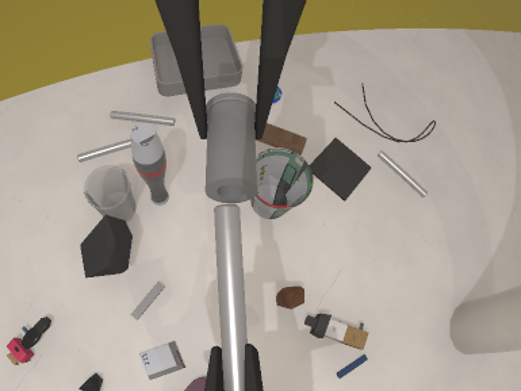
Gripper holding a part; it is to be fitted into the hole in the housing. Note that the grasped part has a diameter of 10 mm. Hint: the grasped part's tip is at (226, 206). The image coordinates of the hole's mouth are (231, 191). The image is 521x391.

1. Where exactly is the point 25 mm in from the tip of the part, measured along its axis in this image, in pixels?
(230, 270)
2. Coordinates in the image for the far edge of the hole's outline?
(231, 198)
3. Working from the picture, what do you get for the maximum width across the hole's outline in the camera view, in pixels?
28
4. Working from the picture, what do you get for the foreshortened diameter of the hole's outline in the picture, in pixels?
14
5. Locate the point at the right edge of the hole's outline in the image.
(245, 191)
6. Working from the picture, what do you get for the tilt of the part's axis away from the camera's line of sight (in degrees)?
80
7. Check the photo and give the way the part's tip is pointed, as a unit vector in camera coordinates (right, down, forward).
[-0.06, -0.98, 0.17]
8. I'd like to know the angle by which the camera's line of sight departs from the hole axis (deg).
61
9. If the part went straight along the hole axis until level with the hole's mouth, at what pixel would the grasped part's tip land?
(226, 195)
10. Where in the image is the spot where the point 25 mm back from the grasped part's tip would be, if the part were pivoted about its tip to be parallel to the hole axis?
(226, 268)
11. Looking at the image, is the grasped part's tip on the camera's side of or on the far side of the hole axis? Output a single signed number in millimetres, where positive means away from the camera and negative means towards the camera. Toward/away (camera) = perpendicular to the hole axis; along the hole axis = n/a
3.4
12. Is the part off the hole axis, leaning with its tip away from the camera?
No
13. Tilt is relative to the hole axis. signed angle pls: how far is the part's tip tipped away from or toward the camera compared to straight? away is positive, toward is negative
-16°
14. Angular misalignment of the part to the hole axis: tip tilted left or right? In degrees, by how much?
3° left
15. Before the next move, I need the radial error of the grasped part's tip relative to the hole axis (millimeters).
3.9
